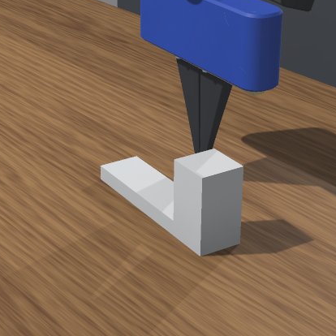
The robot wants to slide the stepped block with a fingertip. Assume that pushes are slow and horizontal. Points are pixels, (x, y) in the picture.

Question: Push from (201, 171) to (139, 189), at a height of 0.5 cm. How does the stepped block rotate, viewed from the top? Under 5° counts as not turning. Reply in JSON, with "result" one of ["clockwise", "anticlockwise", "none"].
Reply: {"result": "anticlockwise"}
